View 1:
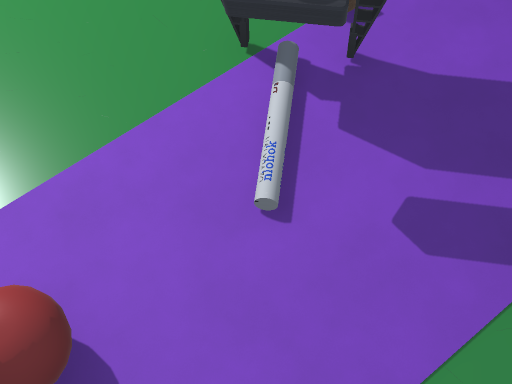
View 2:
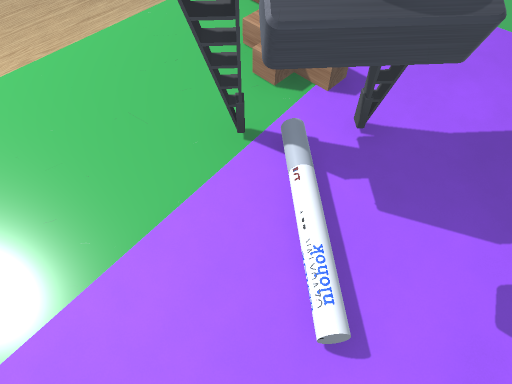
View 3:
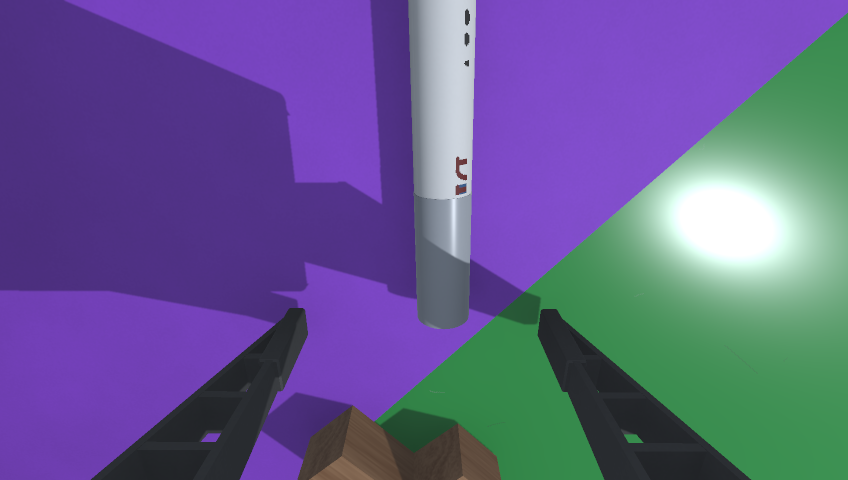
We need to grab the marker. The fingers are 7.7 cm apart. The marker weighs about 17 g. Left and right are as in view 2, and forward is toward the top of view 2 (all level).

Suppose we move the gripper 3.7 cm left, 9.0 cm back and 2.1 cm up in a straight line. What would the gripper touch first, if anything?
Nothing
